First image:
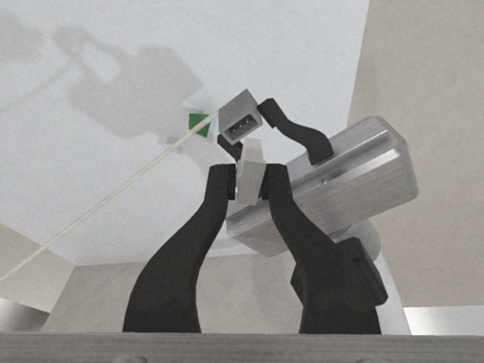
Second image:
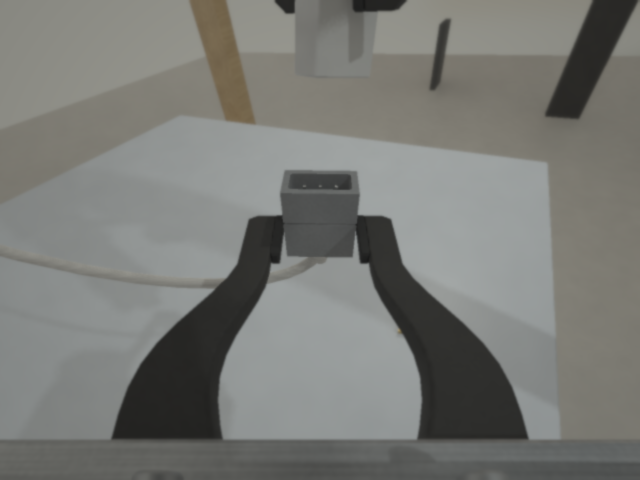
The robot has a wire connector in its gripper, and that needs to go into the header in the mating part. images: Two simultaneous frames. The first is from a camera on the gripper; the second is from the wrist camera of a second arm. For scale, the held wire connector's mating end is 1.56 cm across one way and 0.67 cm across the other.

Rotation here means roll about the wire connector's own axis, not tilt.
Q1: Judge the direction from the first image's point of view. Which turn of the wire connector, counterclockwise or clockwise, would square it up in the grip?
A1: Counterclockwise
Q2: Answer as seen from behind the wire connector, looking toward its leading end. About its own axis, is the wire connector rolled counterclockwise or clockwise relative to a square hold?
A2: Clockwise
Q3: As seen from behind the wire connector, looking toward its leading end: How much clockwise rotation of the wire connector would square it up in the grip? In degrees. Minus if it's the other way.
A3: -11.1
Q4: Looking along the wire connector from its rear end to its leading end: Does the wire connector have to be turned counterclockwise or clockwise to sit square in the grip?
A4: Counterclockwise
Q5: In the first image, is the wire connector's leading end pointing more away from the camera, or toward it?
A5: Away
